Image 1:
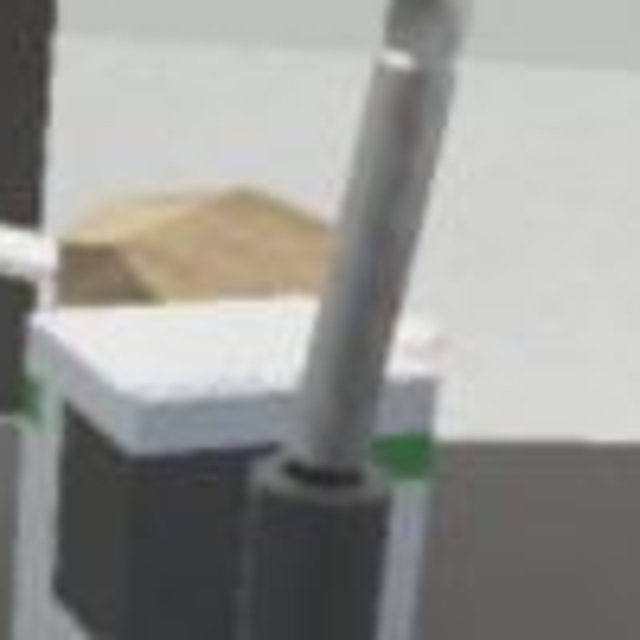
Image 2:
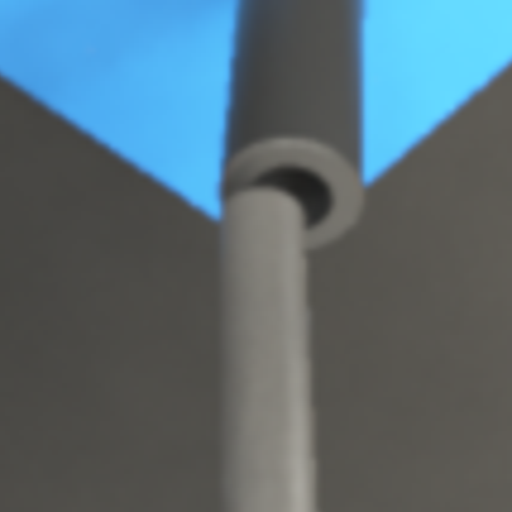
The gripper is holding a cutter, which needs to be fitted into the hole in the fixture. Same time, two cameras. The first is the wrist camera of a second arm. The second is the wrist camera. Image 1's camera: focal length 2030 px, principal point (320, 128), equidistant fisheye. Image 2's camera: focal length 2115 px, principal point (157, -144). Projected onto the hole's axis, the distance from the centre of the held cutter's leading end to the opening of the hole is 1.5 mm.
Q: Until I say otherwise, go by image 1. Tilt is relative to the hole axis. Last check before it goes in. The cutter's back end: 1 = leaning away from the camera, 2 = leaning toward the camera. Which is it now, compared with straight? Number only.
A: 1

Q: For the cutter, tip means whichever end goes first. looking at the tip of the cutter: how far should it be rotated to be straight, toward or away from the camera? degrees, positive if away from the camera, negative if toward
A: +4°

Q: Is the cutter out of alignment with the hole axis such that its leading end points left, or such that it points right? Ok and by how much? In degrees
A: 7 deg left

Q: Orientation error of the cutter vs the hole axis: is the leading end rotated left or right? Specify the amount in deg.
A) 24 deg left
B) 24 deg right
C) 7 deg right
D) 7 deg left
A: D
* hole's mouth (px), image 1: (323, 472)
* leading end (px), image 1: (323, 462)
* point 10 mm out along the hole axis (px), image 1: (336, 340)
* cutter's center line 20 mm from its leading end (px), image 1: (387, 190)
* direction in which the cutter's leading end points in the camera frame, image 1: [-0.22, 0.97, 0.13]
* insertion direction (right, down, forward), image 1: [-0.09, 0.98, 0.19]
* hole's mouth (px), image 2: (290, 198)
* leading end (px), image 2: (260, 211)
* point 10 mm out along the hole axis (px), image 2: (285, 297)
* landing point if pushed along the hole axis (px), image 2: (261, 197)
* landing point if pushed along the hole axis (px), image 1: (321, 482)

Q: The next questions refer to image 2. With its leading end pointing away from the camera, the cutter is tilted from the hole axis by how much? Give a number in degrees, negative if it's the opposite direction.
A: -7

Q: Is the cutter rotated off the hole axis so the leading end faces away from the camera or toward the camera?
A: toward

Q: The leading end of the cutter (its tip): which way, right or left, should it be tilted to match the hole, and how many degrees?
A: Right, 4°

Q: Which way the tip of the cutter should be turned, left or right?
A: It should be turned to the right.
